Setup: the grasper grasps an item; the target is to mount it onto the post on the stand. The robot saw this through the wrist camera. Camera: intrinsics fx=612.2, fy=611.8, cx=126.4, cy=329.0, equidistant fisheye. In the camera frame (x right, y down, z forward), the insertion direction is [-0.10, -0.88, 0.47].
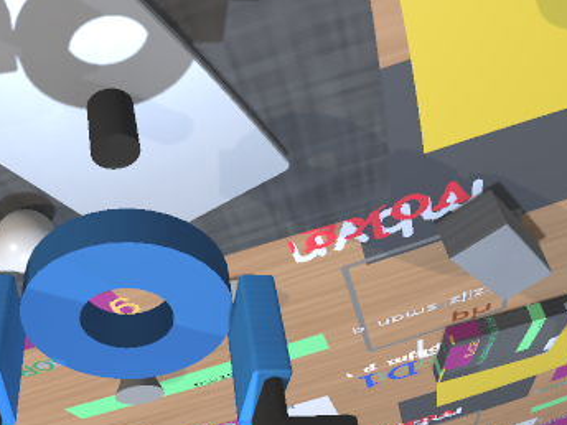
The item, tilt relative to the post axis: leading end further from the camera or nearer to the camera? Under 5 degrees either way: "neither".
Further
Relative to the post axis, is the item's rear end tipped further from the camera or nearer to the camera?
Nearer
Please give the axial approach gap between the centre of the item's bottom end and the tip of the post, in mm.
47.3 mm
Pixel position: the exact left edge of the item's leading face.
(26, 291)
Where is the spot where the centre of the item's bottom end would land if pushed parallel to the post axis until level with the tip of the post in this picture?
(110, 140)
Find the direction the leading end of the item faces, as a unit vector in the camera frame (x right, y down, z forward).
[0.00, -0.79, 0.62]
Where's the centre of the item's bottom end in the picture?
(126, 285)
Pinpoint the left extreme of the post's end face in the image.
(90, 155)
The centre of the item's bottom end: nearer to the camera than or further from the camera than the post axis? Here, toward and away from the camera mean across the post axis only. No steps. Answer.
Nearer
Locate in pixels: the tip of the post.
(115, 152)
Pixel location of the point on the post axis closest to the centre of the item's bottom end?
(133, 295)
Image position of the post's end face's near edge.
(113, 134)
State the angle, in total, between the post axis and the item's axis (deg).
11 degrees
